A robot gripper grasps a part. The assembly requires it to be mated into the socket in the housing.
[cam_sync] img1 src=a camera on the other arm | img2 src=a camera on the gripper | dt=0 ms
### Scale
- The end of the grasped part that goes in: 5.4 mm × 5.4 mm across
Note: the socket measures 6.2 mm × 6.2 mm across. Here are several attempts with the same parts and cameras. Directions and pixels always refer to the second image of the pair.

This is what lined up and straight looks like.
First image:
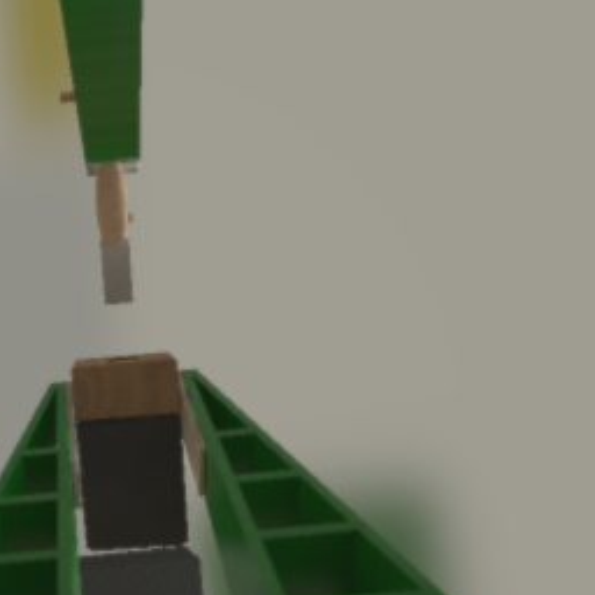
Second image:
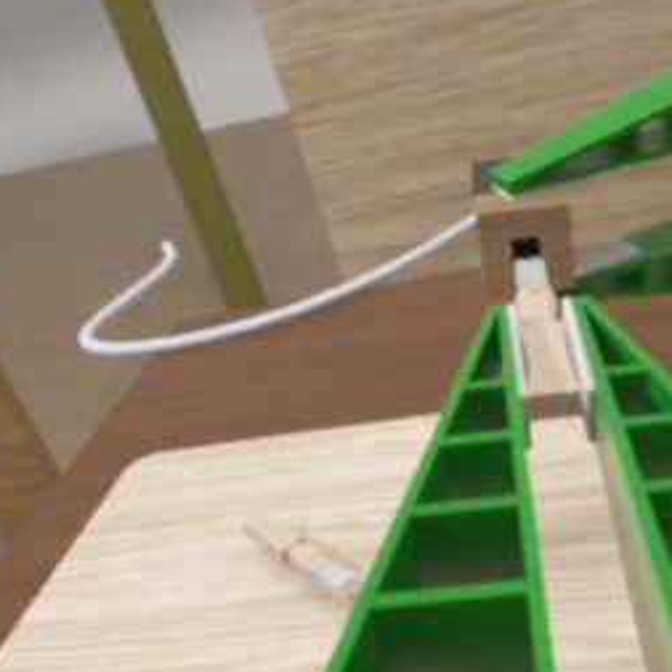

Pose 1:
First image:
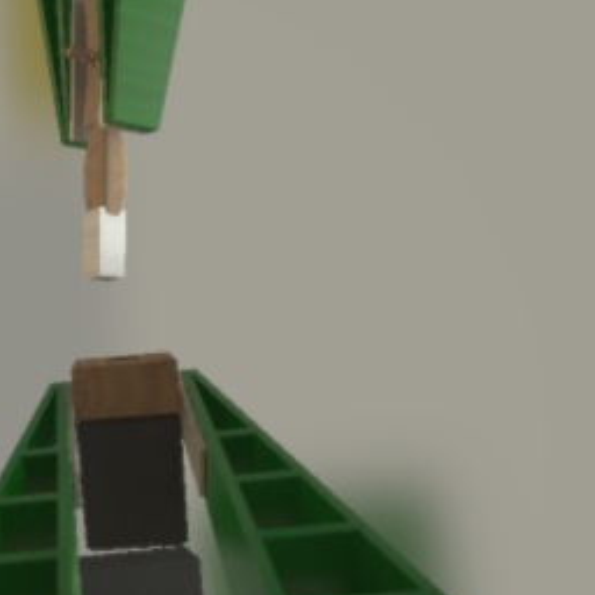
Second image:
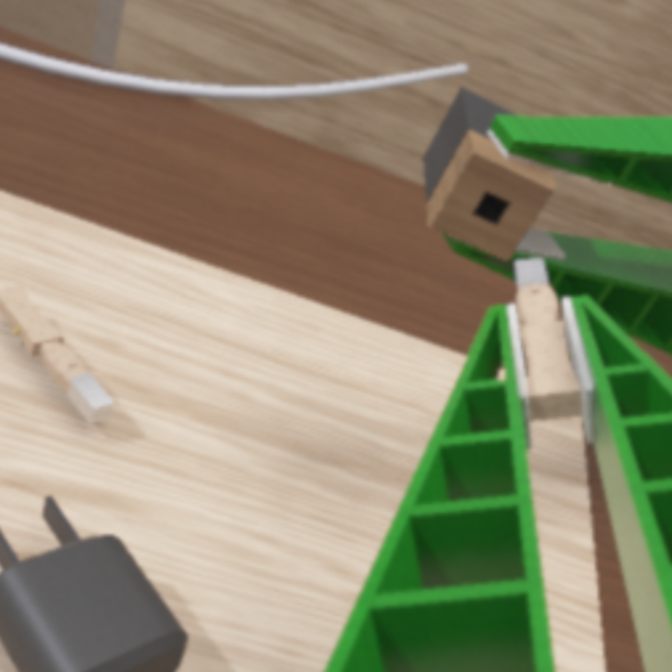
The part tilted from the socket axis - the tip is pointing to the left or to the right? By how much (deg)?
1° right

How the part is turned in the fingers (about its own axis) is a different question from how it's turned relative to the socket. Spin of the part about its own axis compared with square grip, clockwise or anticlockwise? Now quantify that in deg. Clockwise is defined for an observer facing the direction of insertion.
0°
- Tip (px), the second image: (529, 271)
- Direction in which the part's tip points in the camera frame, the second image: [-0.02, -0.49, 0.87]
